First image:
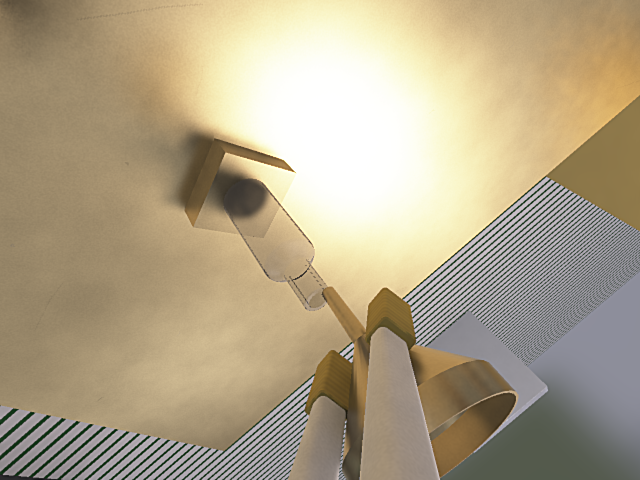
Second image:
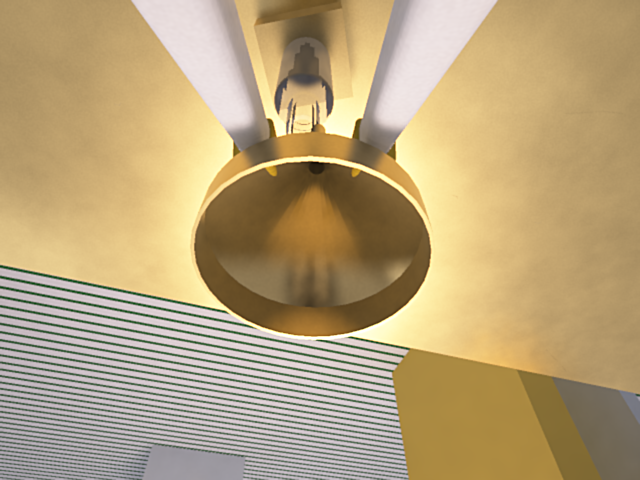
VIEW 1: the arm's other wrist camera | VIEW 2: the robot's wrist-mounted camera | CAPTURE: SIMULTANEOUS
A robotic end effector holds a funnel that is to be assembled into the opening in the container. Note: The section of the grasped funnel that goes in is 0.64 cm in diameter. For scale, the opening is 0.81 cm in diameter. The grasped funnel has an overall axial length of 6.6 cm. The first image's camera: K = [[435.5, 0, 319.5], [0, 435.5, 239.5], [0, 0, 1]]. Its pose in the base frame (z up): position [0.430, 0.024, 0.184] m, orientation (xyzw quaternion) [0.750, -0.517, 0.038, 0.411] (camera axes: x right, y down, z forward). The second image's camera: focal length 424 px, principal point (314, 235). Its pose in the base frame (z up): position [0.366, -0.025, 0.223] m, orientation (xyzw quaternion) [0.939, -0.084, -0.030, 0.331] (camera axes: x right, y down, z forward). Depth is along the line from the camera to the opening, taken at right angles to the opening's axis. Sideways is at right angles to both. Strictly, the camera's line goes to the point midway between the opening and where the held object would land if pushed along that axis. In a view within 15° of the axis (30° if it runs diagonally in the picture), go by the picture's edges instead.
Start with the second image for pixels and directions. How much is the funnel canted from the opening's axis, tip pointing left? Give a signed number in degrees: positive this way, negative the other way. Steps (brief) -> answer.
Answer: Tip at (318, 130)
50 mm back along its center line: (314, 220)
If it were straight, that would be at (319, 219)
The difference has a component of 5.7 px left
At about 4.08 px/mm, that's 5.7 / 4.08 = 1.4 mm
Its rear end leans asin(1.4 / 50) = 2° that way, so its tip points right
Final answer: -2
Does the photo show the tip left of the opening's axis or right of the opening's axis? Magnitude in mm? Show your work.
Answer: Tip at (318, 130), opening at (302, 130)
Gap along the axis ≈ 1.2 mm
Pushed straight in, it lands at (318, 129)
Its miss has a component of 15.7 px right
Scale that way ≈ 2.95 px/mm
Offset = 15.7 / 2.95 = 5.3 mm
Final answer: Right, 5.3 mm
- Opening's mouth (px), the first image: (318, 300)
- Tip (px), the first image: (327, 291)
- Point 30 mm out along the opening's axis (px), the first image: (361, 360)
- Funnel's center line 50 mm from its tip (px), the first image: (408, 405)
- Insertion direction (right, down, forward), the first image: [-0.48, -0.58, 0.66]
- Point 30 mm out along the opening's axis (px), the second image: (300, 176)
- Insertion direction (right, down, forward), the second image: [0.00, -0.63, 0.78]
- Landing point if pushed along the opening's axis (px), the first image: (326, 289)
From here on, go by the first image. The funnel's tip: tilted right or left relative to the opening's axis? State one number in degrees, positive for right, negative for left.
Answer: 1
